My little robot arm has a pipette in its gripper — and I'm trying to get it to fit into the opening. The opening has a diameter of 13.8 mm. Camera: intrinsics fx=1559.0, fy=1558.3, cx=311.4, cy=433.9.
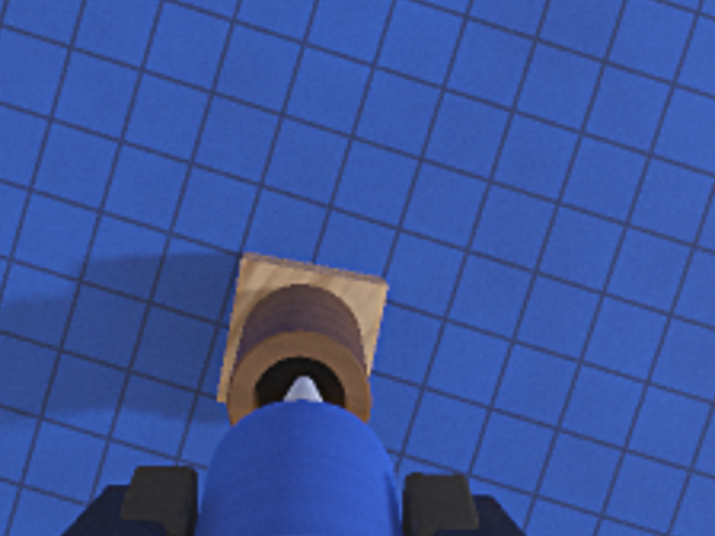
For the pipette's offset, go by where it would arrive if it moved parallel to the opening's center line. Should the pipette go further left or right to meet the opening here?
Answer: left
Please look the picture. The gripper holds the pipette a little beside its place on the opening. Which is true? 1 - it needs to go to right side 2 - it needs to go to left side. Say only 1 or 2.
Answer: 2
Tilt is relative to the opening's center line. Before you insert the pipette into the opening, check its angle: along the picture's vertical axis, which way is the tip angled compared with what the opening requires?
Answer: Up
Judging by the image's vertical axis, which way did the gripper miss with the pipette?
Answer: Up
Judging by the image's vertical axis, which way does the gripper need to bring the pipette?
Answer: Down
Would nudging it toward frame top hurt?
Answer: Yes
